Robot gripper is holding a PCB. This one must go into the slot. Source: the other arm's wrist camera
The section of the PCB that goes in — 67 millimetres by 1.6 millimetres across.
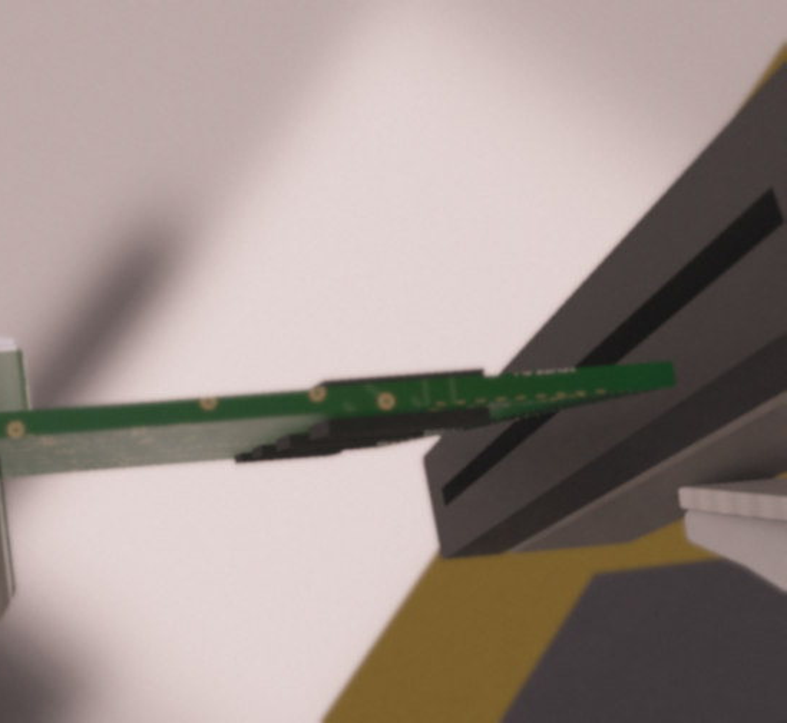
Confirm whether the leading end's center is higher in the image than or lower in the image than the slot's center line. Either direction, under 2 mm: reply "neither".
neither

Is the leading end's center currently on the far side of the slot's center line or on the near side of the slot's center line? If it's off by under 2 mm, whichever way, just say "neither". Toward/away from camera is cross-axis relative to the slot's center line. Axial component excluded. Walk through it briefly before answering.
Leading end at (477, 419), slot at (550, 403)
Gap along the axis ≈ 3.7 mm
Pushed straight in, it lands at (515, 416)
Its miss has a component of 35.8 px to the far side
Scale that way ≈ 4.52 px/mm
Offset = 35.8 / 4.52 = 7.9 mm
Final answer: Far side

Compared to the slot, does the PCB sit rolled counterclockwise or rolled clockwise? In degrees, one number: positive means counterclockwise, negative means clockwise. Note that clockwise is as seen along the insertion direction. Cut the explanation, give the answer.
-14

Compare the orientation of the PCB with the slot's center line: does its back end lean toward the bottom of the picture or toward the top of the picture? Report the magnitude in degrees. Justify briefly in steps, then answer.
Leading end at (477, 419)
30 mm back along its center line: (161, 444)
If it were straight, that would be at (161, 446)
The difference has a component of 2.3 px toward the top of the picture
At about 10.76 px/mm, that's 2.3 / 10.76 = 0.2 mm
Its back end leans asin(0.2 / 30) = 0° that way
Final answer: 0°

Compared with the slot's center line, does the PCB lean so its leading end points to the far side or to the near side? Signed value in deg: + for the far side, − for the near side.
1
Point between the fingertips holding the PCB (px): (18, 455)
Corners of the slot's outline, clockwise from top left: (442, 487), (766, 191), (778, 227), (446, 506)
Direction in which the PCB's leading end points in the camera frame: [1.00, -0.07, 0.05]
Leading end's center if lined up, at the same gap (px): (509, 407)
